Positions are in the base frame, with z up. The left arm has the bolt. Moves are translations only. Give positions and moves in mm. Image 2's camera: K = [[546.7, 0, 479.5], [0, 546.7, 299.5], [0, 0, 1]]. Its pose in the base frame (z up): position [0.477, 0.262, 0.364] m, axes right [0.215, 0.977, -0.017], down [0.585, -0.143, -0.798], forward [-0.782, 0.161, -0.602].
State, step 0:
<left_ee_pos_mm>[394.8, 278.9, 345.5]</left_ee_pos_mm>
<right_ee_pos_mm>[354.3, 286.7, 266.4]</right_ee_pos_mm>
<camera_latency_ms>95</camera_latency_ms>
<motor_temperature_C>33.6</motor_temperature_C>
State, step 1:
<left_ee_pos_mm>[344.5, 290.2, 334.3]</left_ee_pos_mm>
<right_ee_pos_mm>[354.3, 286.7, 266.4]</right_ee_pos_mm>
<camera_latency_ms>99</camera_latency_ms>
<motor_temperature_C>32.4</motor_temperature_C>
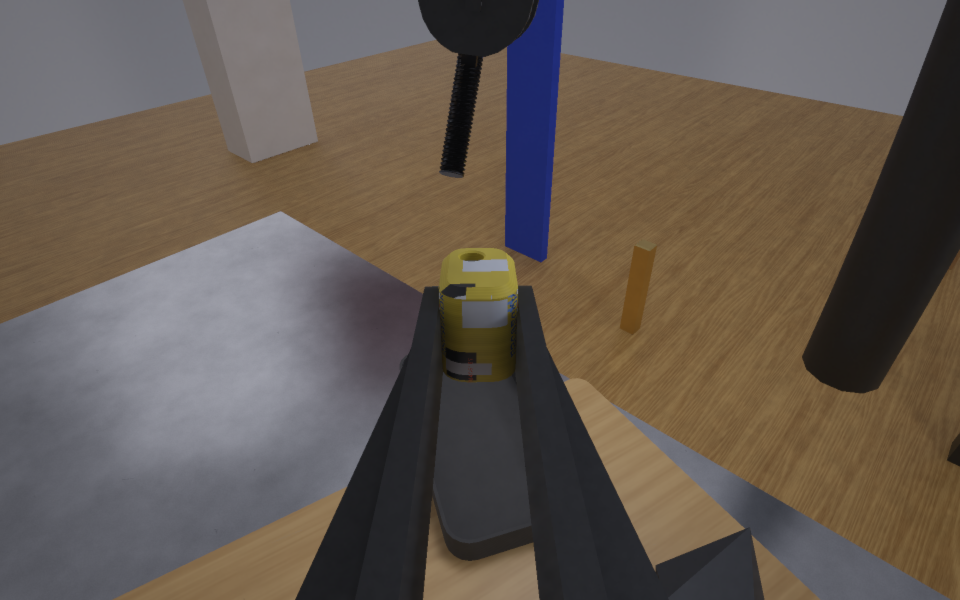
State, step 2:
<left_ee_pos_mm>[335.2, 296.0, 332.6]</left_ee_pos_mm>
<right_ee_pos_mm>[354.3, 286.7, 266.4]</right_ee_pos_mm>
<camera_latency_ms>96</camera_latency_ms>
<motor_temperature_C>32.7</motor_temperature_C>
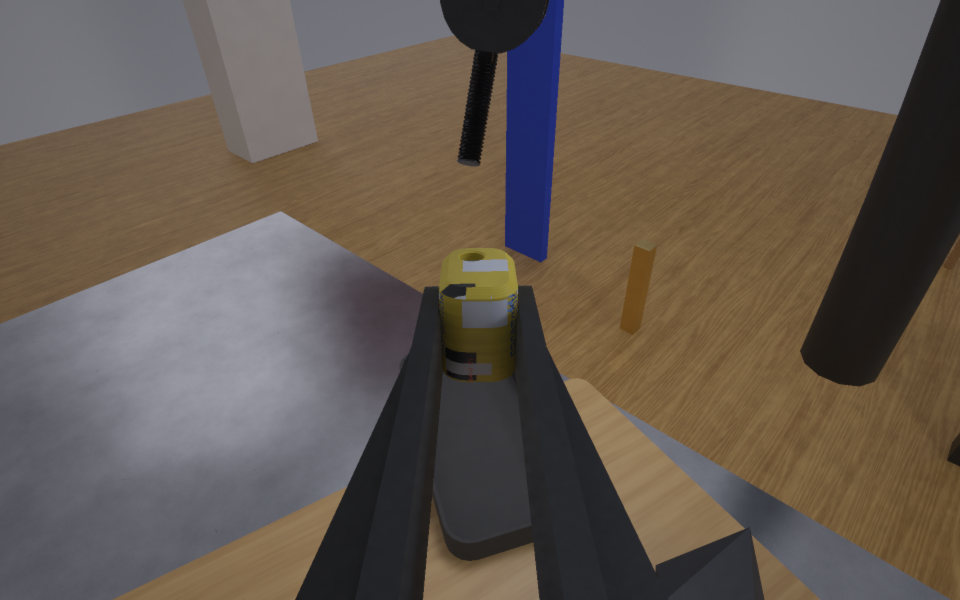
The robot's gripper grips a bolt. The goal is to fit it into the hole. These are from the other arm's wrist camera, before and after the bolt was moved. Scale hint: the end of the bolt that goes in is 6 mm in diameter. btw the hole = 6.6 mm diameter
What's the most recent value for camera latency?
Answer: 96 ms
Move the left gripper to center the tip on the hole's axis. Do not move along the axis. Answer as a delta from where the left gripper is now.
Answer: [-3.3, 1.1, -0.6]
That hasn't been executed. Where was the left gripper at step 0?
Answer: [394.8, 278.9, 345.5]
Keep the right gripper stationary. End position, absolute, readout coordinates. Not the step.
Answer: [354.3, 286.7, 266.4]
